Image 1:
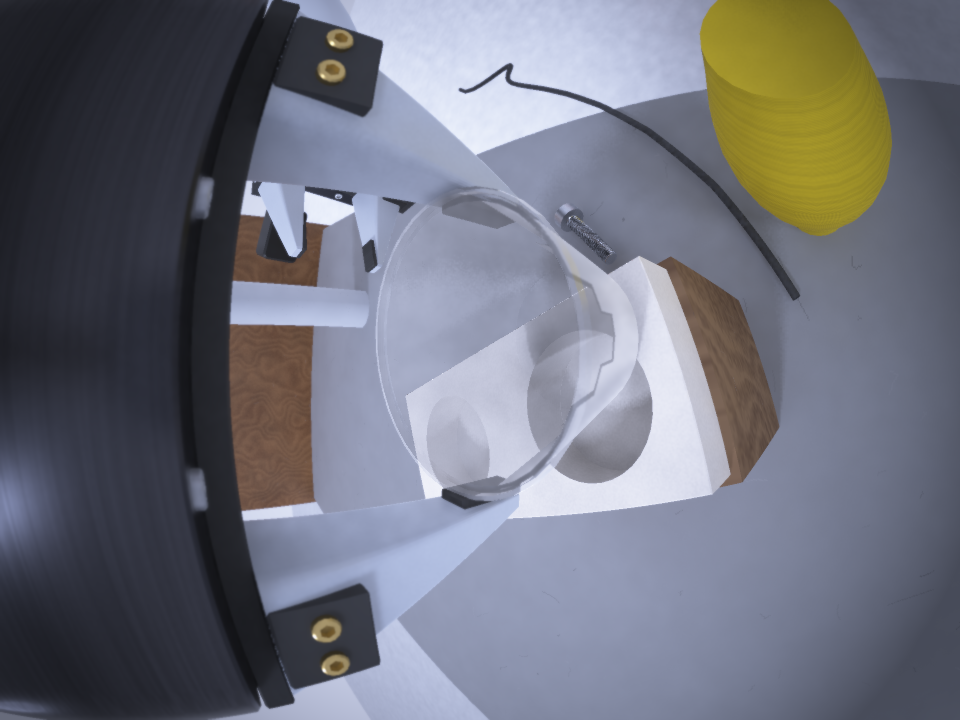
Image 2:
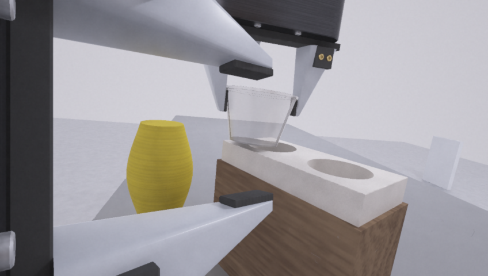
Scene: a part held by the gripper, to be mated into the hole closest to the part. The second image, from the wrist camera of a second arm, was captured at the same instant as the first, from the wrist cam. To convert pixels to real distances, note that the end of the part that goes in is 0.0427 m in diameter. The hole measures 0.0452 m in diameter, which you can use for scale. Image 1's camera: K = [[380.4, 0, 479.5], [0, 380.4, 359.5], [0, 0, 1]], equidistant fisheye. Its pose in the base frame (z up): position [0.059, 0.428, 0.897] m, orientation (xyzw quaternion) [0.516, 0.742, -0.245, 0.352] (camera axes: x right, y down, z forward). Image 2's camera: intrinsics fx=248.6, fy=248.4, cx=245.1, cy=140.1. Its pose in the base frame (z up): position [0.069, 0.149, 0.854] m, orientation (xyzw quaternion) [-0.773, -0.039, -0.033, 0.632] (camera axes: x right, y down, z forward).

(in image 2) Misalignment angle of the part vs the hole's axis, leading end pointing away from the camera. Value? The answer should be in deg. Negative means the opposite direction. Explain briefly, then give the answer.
If it were straight, the part would be seen about 78° from end-on
It's seen about 83° from end-on
Its rear end leans 83 - 78 = 5° further from the camera, so its leading end points nearer to the camera
Answer: -5
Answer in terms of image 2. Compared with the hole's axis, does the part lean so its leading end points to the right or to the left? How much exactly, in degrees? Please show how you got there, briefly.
Leading end at [252, 141]
30 mm back along its center line: [258, 108]
If it were straight, that would be at [256, 107]
The difference has a component of 1.6 px to the right
At about 1.16 px/mm, that's 1.6 / 1.16 = 1.4 mm
Its rear end leans asin(1.4 / 30) = 3° that way, so its leading end points to the left
Answer: left, 3 degrees
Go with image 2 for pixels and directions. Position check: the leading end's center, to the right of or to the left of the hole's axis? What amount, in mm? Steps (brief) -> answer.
Leading end at [252, 141], hole at [271, 145]
Gap along the axis ≈ 3.7 mm
Pushed straight in, it lands at [252, 145]
Its miss has a component of 19.4 px to the left
Scale that way ≈ 1.11 px/mm
Offset = 19.4 / 1.11 = 17.5 mm
Answer: left, 17.5 mm
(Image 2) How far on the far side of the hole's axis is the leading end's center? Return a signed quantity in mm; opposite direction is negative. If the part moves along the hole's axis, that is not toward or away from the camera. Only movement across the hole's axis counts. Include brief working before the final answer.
Image 2: leading end at [252, 141], hole at [271, 145]
Image 1: leading end at [570, 338], hole at [582, 407]
Let g be the gap along the axis, d the offset away from image 2's camera, and s the offset to the right in image 2
s ≈ -17.5 mm
In image 2 it looks 1.3 mm out along the axis: 0.98 g + 0.21 d + 0.01 s = 1.3
In image 1 it looks 0.2 mm out along the axis: 0.58 g - 0.65 d + 0.48 s = 0.2
Solving: g = 3.6 mm, d = -10.0 mm
Answer: -10.0
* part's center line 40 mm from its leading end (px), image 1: [462, 344]
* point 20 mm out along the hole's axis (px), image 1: [536, 415]
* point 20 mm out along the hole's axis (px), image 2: [274, 124]
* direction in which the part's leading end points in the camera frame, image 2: [-0.15, 0.98, 0.12]
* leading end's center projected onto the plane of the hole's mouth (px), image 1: [577, 338]
